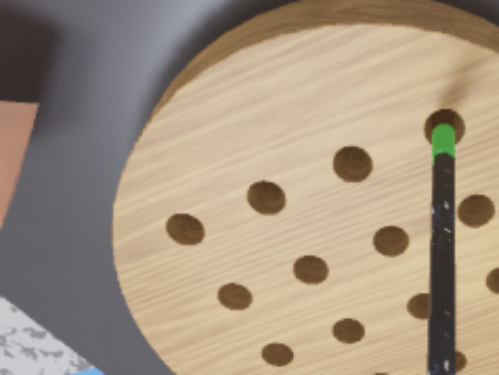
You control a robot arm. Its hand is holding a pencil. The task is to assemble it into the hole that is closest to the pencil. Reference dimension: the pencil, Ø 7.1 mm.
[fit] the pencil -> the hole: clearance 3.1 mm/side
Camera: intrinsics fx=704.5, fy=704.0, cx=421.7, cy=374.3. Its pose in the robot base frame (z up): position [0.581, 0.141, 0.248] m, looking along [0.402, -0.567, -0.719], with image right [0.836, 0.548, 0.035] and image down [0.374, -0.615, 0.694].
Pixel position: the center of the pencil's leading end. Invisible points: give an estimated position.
(443, 132)

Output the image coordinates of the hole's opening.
(444, 129)

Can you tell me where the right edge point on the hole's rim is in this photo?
(464, 126)

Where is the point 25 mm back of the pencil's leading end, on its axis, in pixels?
(443, 182)

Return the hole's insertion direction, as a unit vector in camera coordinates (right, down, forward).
[-0.04, -0.69, 0.72]

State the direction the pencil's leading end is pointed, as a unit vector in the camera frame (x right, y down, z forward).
[0.03, -0.78, 0.62]

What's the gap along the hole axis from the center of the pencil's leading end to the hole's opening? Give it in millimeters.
9.5 mm

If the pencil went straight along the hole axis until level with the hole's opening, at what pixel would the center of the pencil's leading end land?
(442, 119)

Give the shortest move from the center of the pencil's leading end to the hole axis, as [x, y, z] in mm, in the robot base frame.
[2.5, -2.3, 0.0]

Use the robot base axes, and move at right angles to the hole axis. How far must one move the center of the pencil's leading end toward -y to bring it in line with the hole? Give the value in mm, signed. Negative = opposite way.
2.3

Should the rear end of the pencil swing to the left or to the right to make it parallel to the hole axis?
Right

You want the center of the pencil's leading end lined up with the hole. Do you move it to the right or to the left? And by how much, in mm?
0.4 mm right

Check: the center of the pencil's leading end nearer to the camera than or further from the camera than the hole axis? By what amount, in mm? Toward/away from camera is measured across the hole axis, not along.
3.3 mm nearer

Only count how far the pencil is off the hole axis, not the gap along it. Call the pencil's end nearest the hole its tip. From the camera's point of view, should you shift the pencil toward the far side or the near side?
The far side

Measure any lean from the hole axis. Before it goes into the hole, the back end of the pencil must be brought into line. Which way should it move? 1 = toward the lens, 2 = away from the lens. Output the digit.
1

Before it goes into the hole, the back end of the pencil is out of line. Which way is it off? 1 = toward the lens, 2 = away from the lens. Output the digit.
2

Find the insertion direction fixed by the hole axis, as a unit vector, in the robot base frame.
[0.00, 0.00, -1.00]

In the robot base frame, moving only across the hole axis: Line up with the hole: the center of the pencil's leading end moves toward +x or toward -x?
+x
